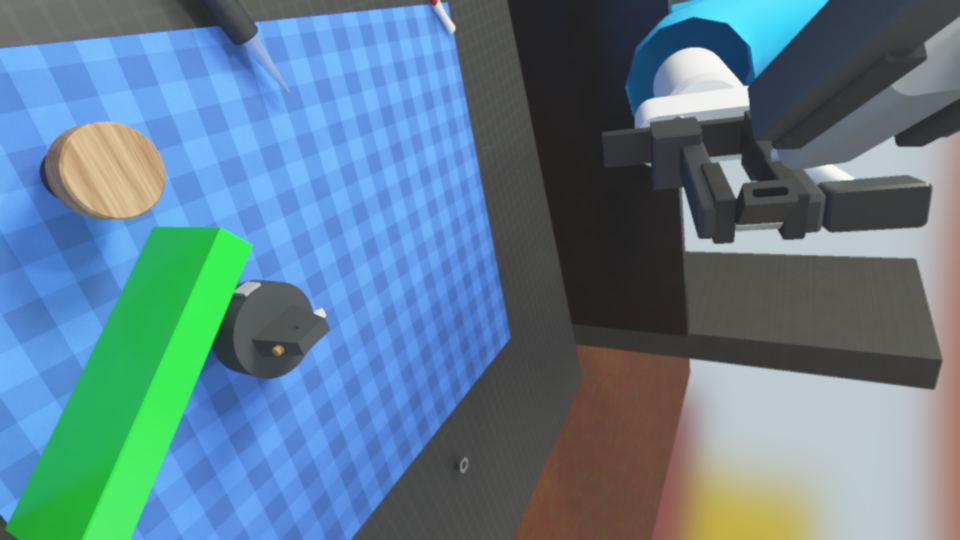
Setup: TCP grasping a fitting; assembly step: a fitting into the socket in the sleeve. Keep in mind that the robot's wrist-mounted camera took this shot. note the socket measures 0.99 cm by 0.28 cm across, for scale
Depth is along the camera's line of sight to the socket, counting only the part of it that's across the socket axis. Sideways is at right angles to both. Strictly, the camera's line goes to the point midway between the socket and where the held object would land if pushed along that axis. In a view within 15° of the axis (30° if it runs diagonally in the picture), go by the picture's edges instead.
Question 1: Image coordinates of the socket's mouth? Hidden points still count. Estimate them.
(770, 192)
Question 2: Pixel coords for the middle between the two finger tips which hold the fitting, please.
(842, 114)
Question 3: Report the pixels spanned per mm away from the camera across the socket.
3.1
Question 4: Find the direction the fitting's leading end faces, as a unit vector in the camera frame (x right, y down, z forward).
[0.00, 0.19, 0.98]
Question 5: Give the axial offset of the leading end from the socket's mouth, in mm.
17.1
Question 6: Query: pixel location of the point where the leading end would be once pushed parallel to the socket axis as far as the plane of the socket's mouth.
(764, 185)
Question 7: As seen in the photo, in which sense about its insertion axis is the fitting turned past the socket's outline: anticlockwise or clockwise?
anticlockwise
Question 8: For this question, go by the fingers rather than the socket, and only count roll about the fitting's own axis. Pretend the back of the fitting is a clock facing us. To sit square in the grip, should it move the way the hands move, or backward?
It should move the way the hands move, 8°.
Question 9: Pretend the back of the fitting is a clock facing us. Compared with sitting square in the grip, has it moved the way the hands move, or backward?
It has moved backward, 8°.
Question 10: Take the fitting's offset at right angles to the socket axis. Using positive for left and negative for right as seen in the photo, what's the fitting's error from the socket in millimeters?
+2.2 mm
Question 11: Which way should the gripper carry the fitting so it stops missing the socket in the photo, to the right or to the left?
It should carry it to the right.
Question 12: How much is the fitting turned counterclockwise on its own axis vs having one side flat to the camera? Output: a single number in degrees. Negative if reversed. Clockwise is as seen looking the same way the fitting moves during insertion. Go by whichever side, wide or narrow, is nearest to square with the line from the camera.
-26
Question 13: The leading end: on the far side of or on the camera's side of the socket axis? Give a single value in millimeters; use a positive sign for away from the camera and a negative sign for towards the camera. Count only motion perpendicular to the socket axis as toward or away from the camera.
+1.5
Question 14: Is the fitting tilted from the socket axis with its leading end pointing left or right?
left
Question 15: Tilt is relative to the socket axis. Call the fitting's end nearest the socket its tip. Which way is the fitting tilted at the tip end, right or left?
Left
